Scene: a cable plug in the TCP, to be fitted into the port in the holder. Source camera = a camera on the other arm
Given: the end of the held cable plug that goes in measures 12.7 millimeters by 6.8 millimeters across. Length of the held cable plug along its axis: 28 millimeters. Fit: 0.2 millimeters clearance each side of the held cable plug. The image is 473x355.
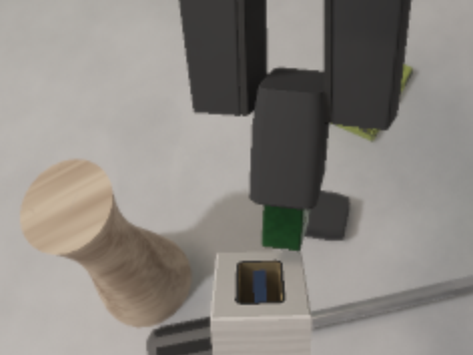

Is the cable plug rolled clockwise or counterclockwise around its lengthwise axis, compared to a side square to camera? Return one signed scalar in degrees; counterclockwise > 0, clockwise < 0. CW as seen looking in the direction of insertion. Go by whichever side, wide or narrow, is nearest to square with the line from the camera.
-6

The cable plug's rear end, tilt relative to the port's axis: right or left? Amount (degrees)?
Right, 4°

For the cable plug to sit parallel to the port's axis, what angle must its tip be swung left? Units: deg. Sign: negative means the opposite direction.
-4

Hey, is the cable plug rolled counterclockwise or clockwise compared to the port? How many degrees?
Clockwise, 11°

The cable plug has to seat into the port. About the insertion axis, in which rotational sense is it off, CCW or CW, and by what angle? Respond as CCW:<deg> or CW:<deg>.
CW:11

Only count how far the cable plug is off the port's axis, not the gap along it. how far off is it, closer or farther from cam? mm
farther, 8.6 mm

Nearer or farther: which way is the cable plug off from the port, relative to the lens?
Farther

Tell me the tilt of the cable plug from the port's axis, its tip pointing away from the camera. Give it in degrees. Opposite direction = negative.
0

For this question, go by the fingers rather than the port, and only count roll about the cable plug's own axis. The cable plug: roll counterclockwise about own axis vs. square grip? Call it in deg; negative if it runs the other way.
11

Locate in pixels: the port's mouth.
[259, 281]

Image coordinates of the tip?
[285, 233]

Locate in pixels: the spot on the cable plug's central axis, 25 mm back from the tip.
[295, 96]

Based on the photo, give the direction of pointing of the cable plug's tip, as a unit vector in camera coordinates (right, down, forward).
[-0.04, 0.88, 0.47]

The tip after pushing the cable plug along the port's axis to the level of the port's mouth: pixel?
[285, 256]

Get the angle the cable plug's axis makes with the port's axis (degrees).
4°
